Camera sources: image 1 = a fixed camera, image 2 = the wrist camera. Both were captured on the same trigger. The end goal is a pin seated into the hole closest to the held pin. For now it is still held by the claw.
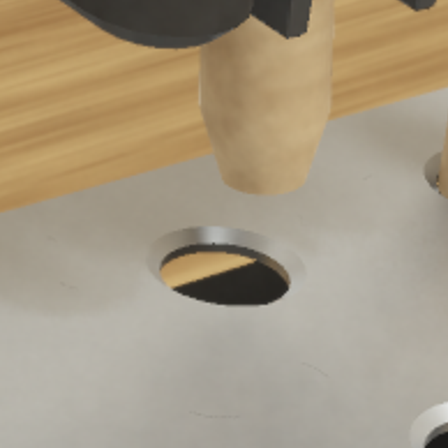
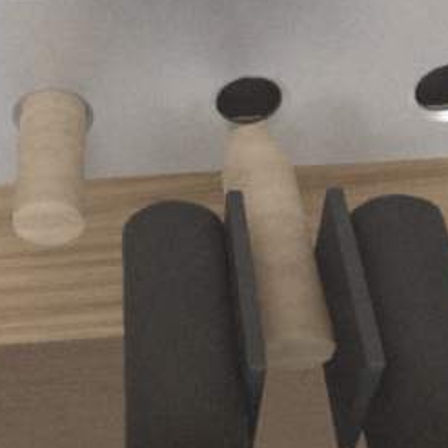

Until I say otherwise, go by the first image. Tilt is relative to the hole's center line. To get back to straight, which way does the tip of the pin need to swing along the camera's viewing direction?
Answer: Away from the camera

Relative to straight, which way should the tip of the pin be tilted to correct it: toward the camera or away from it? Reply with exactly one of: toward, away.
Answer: away

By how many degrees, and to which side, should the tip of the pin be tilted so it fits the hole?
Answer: 6° to the left

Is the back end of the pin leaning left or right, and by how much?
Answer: Left, 6°

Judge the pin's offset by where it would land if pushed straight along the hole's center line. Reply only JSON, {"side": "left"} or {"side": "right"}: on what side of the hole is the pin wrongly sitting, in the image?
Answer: {"side": "right"}

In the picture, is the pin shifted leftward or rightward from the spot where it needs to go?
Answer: It's shifted rightward.

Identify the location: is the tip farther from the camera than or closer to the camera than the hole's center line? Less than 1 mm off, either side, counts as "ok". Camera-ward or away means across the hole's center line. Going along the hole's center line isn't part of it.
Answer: ok
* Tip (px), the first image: (263, 177)
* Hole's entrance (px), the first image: (226, 265)
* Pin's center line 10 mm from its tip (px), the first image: (266, 56)
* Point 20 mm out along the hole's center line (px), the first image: (255, 34)
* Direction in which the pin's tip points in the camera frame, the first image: [-0.06, 0.87, 0.49]
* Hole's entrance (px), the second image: (249, 104)
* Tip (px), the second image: (249, 138)
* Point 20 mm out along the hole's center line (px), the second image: (267, 207)
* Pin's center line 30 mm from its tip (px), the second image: (290, 327)
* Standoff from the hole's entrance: 8.4 mm
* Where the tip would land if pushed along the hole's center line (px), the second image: (243, 97)
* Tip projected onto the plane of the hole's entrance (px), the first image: (251, 272)
